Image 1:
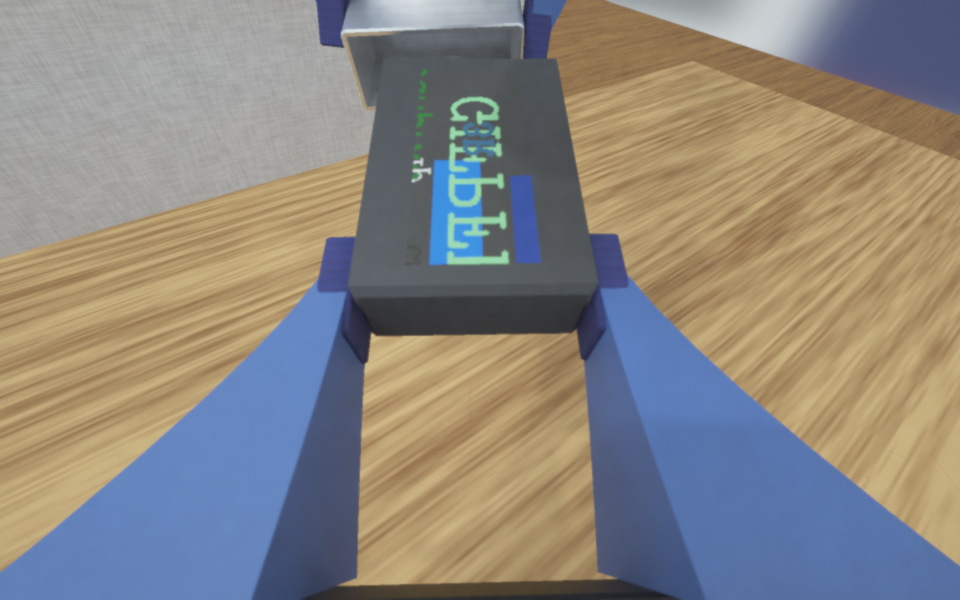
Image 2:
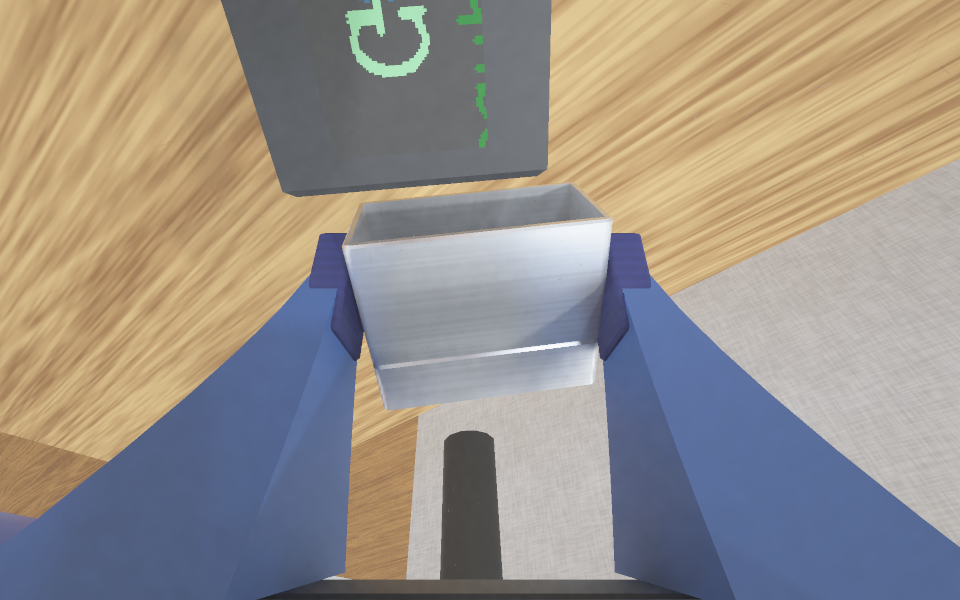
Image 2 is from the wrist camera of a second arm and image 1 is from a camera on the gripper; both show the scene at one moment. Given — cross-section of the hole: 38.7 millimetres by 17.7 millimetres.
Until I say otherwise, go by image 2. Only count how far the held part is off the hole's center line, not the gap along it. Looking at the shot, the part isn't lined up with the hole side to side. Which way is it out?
Left

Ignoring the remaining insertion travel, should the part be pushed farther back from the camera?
No.
